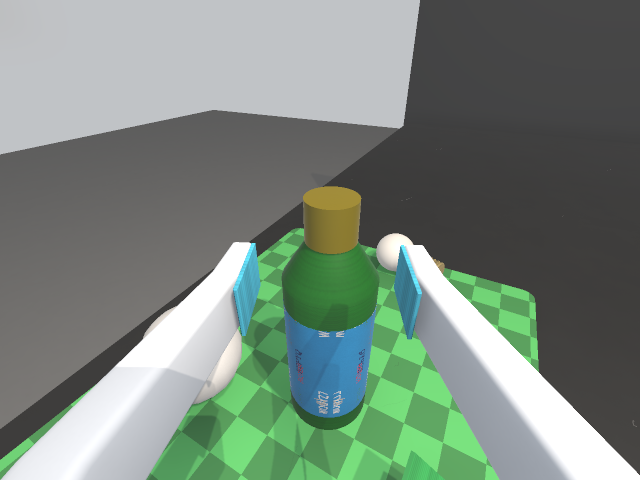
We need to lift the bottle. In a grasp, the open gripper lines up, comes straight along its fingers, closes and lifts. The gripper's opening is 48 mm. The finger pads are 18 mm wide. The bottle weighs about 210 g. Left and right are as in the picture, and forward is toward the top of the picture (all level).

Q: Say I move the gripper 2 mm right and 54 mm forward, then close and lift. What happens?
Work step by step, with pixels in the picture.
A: Open fingertips: (280, 199) and (377, 201)
Their height above the table: 154 mm
Way in: clear.
The fingers overlap it by 16 mm from their tips.
Width at the pads: 27 mm
Once gripped, the pads press on it head-on.
Weight: about 210 g
Center of mass: (329, 329)
The pads can hold that.
Answer: It's held firmly, and lifts cleanly.
